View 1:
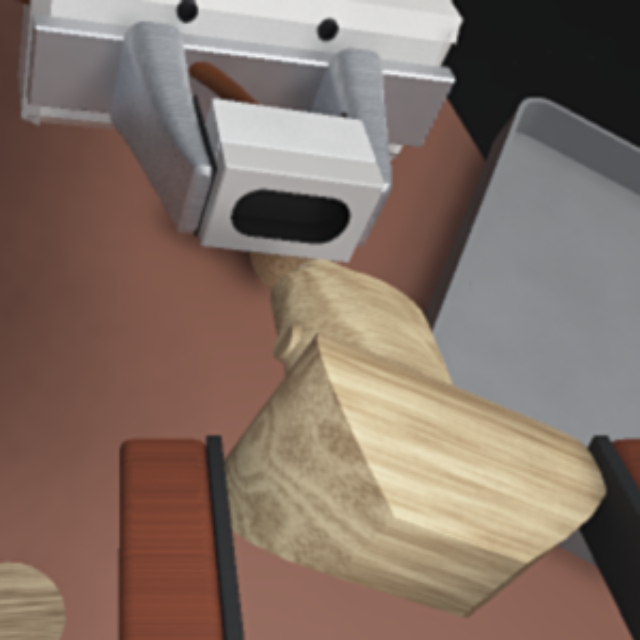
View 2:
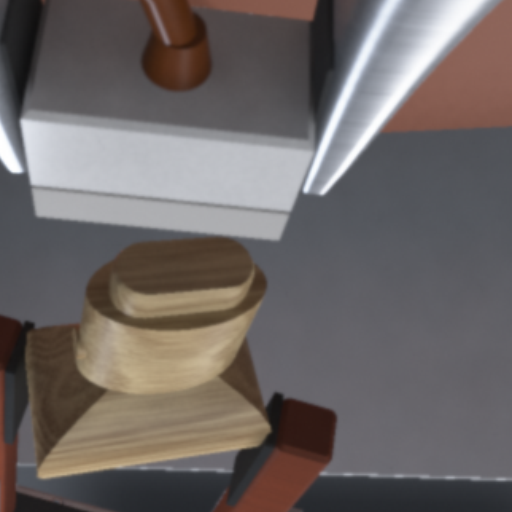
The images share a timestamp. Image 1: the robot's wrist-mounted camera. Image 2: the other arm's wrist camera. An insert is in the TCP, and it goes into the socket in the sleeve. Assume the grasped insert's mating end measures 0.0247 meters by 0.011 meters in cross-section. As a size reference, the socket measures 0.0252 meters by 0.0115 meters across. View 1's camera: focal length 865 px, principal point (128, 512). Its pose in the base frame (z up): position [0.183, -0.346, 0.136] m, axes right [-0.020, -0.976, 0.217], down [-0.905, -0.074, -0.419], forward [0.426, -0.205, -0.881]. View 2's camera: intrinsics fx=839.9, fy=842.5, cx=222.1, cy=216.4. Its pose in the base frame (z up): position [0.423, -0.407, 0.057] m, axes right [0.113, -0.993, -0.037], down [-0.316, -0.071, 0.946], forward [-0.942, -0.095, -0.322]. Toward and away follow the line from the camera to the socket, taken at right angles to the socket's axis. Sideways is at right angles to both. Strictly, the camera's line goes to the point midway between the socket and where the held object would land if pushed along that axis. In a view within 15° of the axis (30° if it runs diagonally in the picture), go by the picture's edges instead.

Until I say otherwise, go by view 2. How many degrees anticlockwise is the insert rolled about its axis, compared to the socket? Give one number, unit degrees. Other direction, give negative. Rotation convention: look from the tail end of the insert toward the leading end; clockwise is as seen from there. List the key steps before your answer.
Across its leading end, its midline runs from (117, 270) to (251, 259)
Matched to the socket, that would run from (117, 255) to (253, 274)
So it's rolled about 15° clockwise
Answer: -15
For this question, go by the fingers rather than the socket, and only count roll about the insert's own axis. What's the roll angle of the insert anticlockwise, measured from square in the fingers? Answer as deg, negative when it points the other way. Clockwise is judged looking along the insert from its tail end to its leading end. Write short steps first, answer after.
Across its leading end, its midline runs from (117, 270) to (251, 259)
Square in the fingers, that would run from (119, 245) to (252, 284)
So it's rolled about 25° clockwise
Answer: -25
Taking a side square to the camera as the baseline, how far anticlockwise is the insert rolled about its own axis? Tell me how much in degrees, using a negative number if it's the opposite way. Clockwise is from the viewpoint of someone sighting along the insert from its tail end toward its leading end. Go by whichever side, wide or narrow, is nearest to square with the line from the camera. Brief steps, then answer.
Across its leading end, its midline runs from (117, 270) to (251, 259)
Square to the camera, that would run from (120, 243) to (251, 285)
So it's rolled about 26° clockwise
Answer: -26
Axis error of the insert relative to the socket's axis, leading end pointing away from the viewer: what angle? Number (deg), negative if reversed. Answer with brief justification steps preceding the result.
Leading end at (186, 264)
50 mm back along its center line: (145, 391)
If it were straight, that would be at (167, 359)
The difference has a component of 34.9 px toward the viewer
At about 4.49 px/mm, that's 34.9 / 4.49 = 7.8 mm
Its tail end leans asin(7.8 / 50) = 9° that way, so its leading end points away from the viewer
Answer: 9
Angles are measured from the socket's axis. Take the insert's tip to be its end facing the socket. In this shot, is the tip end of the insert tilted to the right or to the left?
It's tilted to the right.
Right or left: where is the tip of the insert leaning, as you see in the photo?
right
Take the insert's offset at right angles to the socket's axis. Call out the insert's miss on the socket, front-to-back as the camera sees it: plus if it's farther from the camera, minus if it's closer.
-2.1 mm
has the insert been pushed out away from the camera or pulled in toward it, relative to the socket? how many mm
pulled in toward the camera, 2.1 mm
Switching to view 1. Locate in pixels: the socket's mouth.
(290, 217)
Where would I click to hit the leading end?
(344, 297)
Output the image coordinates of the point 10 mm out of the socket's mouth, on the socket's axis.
(299, 249)
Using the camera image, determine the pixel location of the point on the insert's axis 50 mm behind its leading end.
(403, 485)
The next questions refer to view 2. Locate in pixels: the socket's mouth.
(164, 169)
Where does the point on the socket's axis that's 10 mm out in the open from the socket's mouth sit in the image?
(161, 203)
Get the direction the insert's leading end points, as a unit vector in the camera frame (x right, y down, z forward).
[0.21, -0.58, -0.79]
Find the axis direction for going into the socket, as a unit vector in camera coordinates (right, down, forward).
[0.12, -0.47, -0.88]
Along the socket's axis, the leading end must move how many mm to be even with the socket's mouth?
25.8 mm
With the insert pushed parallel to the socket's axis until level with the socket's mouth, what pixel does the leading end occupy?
(200, 188)
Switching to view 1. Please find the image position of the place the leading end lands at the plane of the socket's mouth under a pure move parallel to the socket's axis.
(319, 210)
